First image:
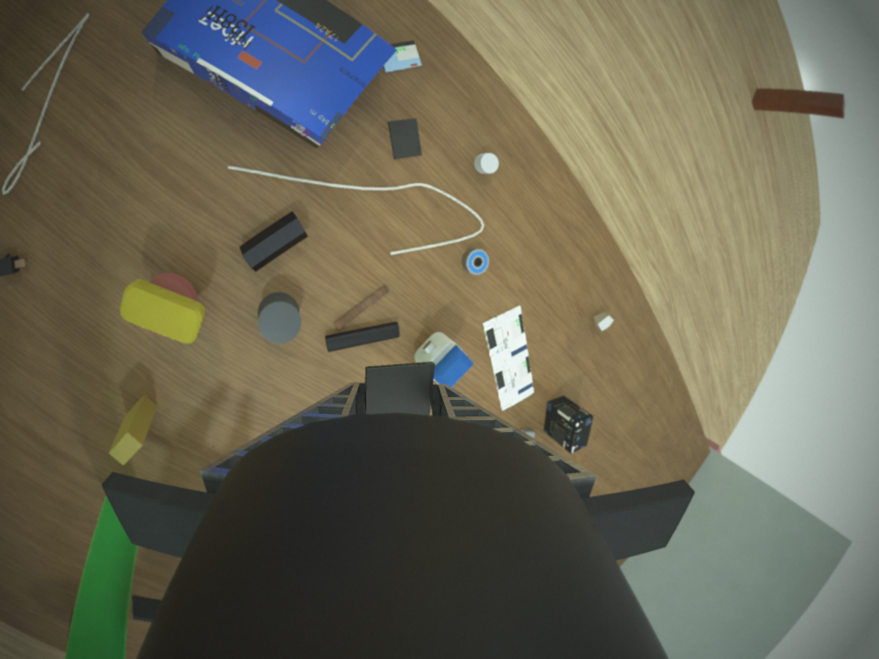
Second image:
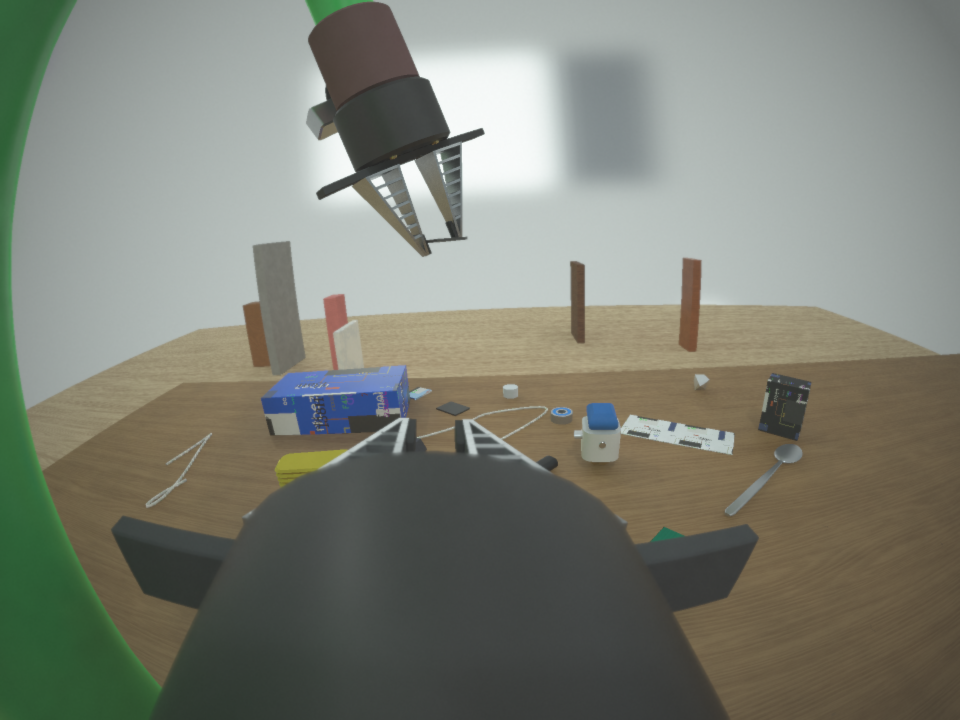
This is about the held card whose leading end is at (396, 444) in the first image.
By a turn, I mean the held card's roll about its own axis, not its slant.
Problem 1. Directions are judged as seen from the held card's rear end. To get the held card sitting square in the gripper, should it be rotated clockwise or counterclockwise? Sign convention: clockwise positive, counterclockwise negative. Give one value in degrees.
20
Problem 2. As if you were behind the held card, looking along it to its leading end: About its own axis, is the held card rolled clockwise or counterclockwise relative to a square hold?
counterclockwise
